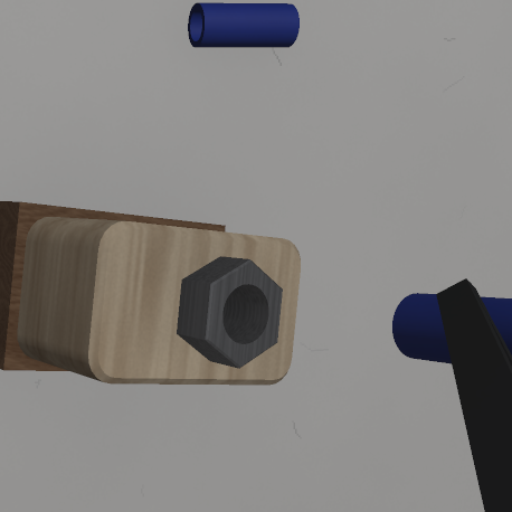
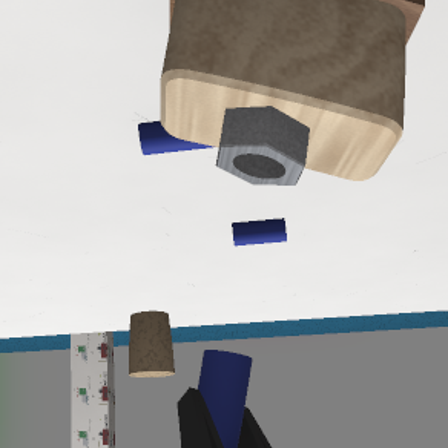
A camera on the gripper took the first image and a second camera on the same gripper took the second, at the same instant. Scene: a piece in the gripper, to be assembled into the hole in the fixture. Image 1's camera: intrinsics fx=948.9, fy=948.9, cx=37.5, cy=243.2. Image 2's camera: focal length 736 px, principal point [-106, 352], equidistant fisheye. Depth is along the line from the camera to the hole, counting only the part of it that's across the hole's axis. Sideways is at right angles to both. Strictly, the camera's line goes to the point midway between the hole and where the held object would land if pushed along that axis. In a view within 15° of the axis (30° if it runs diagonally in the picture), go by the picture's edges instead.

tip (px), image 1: [416, 325]
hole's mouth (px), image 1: [246, 314]
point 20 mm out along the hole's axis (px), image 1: [319, 327]
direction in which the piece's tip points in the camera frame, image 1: [-0.42, 0.00, 0.91]
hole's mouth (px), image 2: [259, 166]
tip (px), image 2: [228, 354]
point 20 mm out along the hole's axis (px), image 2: [244, 250]
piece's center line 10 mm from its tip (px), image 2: [220, 401]
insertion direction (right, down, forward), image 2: [0.29, -0.96, 0.07]
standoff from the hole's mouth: 43 mm
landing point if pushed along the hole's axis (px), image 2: [263, 173]
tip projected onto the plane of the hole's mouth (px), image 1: [242, 298]
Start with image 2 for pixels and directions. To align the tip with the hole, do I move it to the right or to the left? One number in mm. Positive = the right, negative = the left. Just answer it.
-1
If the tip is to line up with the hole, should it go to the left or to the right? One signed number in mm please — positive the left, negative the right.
1
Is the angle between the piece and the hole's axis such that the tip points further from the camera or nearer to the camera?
nearer
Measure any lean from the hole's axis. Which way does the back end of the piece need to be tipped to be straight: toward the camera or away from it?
The back end needs to be tipped toward the camera.
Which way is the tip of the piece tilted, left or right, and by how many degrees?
Left, 4.3 degrees
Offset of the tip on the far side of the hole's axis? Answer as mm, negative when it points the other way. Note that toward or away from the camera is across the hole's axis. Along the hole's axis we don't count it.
3
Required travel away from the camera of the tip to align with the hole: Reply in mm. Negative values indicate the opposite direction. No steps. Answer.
-3
